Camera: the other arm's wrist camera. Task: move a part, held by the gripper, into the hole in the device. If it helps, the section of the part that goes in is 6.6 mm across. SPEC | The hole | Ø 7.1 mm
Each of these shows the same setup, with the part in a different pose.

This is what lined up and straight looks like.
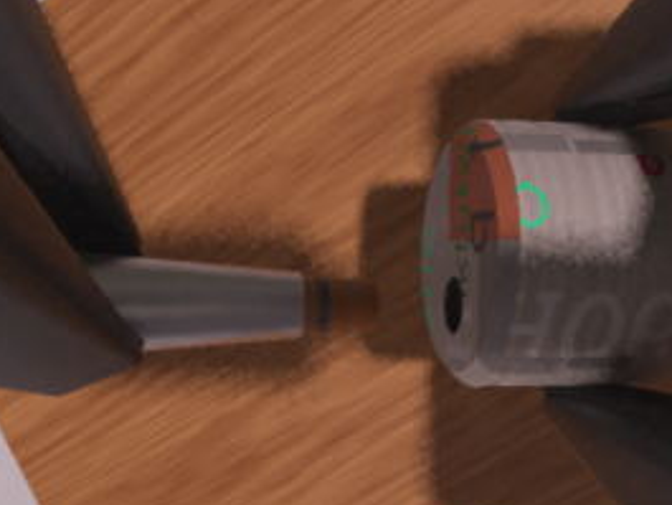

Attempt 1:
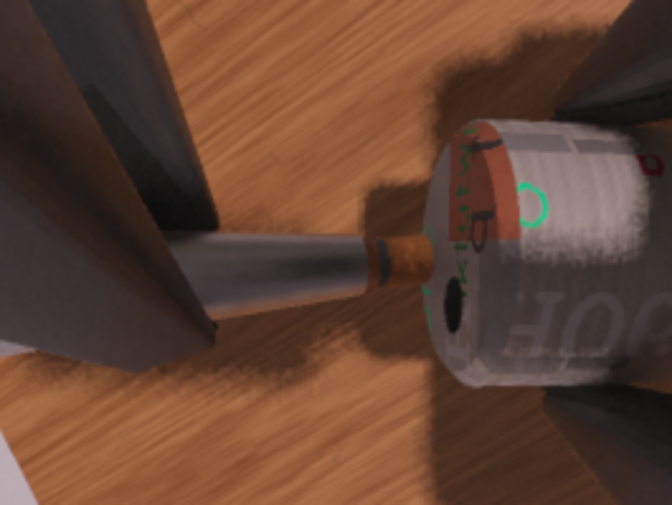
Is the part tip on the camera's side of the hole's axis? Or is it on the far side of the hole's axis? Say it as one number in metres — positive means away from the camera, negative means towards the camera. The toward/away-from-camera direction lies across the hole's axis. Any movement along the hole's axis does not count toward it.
0.0089
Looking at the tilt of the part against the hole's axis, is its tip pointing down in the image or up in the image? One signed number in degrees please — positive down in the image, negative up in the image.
-5
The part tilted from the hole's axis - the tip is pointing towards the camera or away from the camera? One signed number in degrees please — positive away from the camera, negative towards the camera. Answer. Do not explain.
4
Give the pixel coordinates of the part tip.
(424, 259)

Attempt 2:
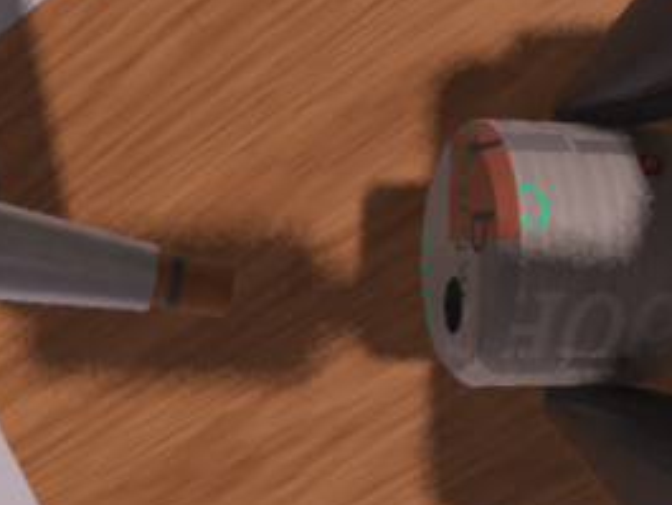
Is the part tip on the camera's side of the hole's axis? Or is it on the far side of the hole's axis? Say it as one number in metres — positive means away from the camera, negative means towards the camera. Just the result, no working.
0.0015
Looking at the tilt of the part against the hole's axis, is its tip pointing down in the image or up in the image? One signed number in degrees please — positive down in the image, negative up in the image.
9
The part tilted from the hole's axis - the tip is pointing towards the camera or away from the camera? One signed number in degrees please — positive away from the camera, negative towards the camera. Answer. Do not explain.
6
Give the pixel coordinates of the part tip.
(227, 290)

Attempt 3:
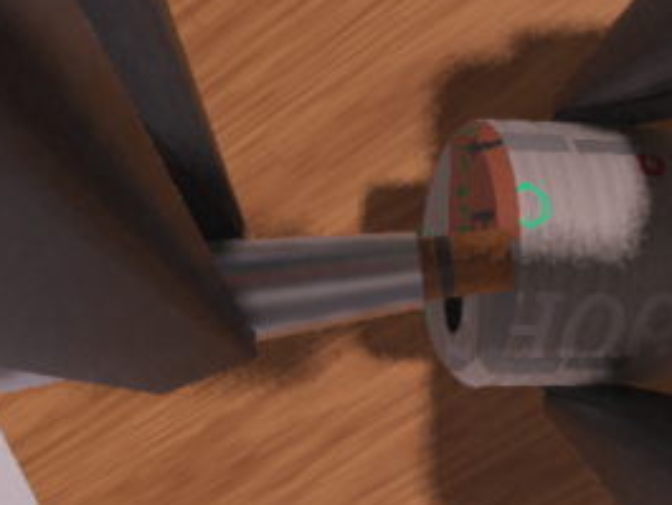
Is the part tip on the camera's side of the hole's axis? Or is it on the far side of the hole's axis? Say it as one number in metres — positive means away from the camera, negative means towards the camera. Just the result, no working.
-0.0209
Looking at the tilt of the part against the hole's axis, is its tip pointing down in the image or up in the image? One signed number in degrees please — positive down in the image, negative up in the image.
-7
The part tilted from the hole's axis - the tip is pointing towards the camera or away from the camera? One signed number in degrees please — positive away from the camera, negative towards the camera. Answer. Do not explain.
-15
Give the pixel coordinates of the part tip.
(508, 258)
